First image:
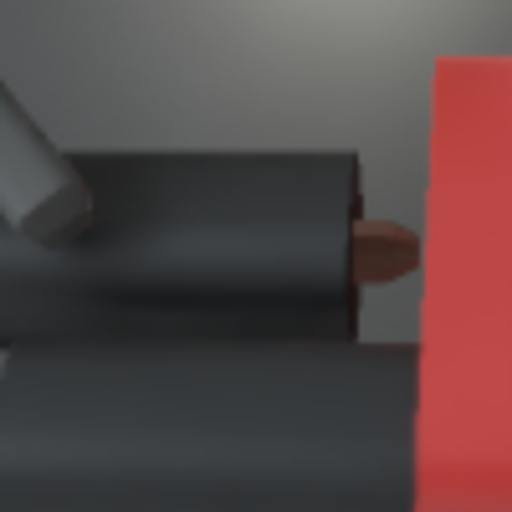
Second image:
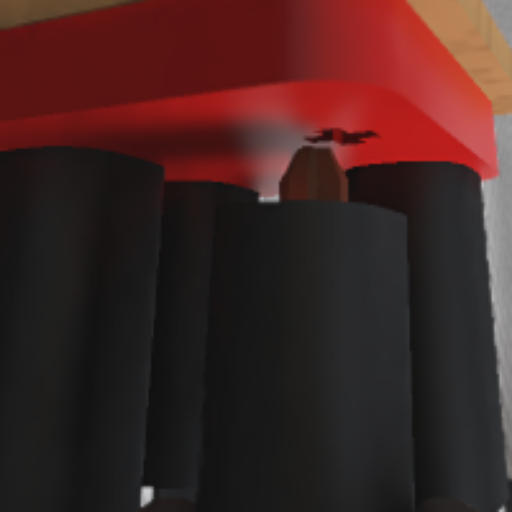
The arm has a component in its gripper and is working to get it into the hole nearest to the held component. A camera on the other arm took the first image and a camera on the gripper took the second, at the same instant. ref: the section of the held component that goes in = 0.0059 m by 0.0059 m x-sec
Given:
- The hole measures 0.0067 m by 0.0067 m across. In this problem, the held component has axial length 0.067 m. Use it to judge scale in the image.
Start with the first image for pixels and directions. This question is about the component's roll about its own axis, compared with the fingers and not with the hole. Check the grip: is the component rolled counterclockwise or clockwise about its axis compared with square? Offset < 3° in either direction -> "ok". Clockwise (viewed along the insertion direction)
counterclockwise
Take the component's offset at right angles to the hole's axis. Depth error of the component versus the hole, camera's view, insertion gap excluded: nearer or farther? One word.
farther
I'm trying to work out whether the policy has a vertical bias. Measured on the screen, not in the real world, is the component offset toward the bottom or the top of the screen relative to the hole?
Bottom
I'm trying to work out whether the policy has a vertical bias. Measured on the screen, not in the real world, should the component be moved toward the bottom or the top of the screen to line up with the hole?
Top
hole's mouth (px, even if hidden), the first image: (430, 242)
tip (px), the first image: (419, 251)
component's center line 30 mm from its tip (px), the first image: (70, 250)
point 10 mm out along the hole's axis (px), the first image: (312, 239)
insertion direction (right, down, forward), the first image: [1.00, 0.02, -0.01]
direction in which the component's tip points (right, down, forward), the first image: [1.00, 0.00, -0.03]
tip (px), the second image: (314, 148)
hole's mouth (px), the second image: (340, 137)
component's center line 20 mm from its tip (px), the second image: (310, 403)
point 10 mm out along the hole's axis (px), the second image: (343, 255)
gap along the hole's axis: 1.0 mm
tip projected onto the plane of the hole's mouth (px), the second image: (314, 137)
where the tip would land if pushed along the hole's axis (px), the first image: (431, 252)
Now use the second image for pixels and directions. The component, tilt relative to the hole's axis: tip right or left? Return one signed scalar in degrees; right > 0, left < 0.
1
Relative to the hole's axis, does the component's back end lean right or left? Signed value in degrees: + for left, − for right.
1
